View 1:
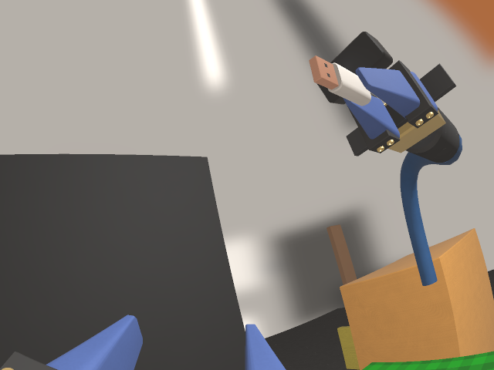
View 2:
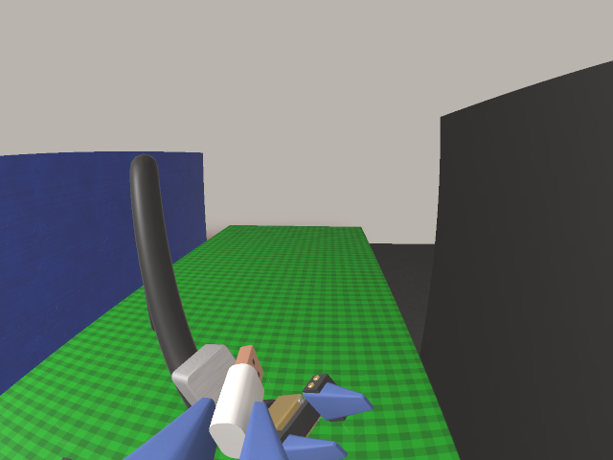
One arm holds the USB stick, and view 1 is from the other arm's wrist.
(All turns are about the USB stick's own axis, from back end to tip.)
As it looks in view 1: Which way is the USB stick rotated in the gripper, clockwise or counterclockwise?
clockwise

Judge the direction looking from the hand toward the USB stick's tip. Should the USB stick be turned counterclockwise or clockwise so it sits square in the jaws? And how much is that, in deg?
14 degrees clockwise
